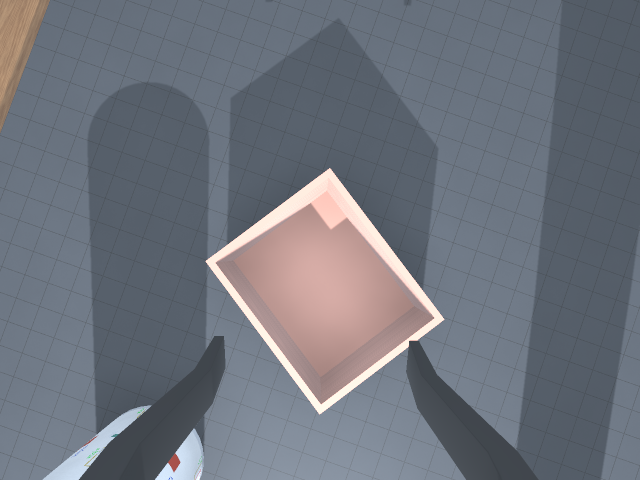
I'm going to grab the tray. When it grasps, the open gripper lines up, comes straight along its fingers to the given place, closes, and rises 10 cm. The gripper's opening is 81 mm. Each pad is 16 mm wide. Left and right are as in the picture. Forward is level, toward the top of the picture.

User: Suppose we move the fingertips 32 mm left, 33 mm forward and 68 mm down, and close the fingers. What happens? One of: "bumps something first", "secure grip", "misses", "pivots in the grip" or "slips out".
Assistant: secure grip

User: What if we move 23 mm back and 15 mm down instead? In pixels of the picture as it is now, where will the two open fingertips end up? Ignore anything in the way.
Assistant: (231, 394) and (401, 398)

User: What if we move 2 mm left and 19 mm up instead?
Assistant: (209, 363) and (412, 368)
